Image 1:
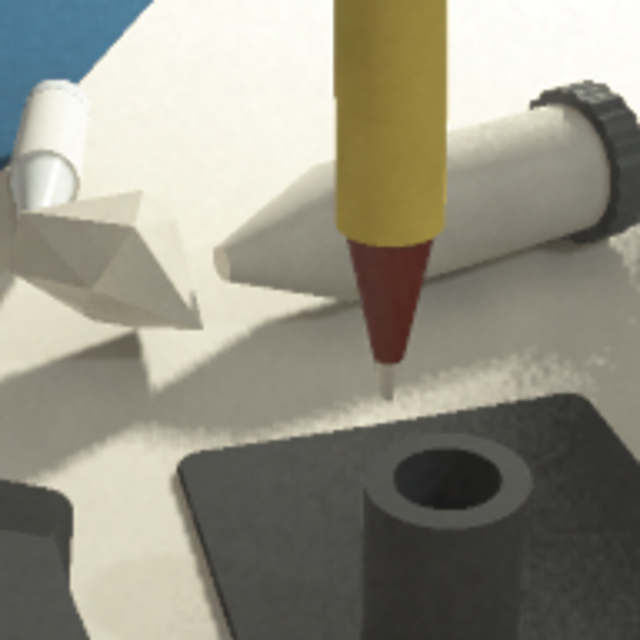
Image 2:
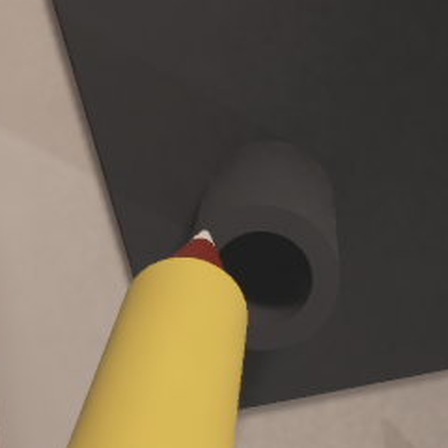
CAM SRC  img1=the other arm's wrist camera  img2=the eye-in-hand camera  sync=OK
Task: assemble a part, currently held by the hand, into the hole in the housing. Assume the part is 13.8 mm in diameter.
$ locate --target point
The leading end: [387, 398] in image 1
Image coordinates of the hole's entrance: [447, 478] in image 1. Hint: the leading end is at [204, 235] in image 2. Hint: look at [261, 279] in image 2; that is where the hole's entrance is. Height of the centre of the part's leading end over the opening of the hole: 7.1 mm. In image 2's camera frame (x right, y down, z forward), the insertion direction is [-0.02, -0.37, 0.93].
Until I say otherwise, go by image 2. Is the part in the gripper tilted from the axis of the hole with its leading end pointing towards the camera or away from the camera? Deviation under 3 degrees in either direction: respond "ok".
ok
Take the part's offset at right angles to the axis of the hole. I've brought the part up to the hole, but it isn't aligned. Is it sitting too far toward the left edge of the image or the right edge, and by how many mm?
The left edge, 8.6 mm
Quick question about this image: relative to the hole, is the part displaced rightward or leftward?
It's displaced leftward.
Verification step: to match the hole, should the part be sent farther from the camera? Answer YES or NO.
YES
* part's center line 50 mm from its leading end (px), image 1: [390, 38]
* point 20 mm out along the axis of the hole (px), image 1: [452, 345]
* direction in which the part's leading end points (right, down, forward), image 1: [0.05, 0.92, 0.40]
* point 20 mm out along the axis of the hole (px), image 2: [255, 339]
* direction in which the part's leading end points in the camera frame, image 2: [-0.03, -0.38, 0.93]
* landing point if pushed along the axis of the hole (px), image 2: [208, 218]
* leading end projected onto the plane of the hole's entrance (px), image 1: [387, 443]
